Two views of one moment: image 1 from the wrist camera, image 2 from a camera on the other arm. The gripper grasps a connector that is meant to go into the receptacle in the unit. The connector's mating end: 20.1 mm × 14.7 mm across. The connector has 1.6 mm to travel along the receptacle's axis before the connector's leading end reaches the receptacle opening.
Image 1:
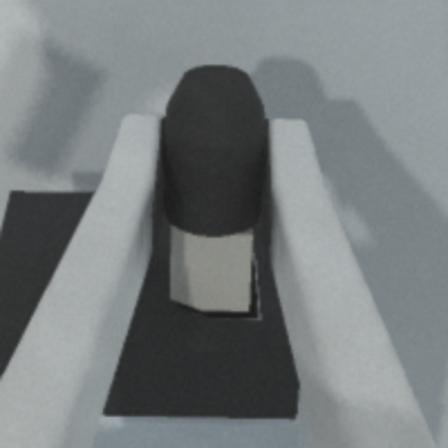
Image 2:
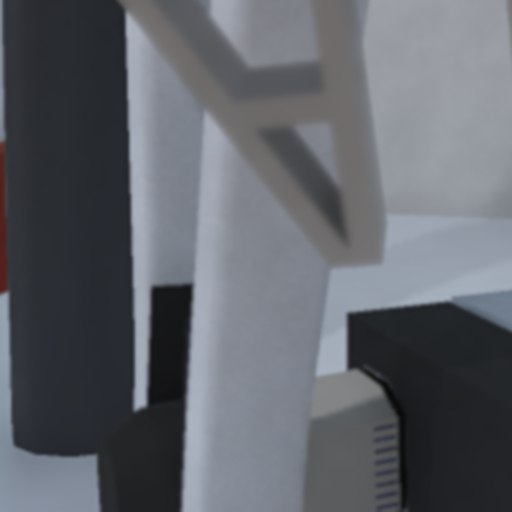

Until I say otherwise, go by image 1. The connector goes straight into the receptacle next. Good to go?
Not yet. Tilt the connector's back end 2° towards the camera, pivoting on its leading end. Move the connector 1 mm right and 1 mm away from the camera. Then guide it straight in.
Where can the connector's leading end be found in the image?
(210, 280)
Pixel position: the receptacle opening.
(217, 284)
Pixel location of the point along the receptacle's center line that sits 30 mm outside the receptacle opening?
(221, 152)
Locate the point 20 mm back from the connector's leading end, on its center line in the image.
(212, 190)
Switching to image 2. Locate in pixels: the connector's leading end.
(379, 447)
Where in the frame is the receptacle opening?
(385, 446)
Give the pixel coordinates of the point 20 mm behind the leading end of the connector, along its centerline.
(254, 472)
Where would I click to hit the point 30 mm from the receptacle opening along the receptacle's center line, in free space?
(196, 475)
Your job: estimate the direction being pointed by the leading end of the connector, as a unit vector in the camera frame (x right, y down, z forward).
[0.92, -0.08, 0.39]
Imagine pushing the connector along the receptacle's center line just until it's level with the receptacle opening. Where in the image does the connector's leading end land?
(389, 445)
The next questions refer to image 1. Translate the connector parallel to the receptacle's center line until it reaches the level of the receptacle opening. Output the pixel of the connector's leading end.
(209, 286)
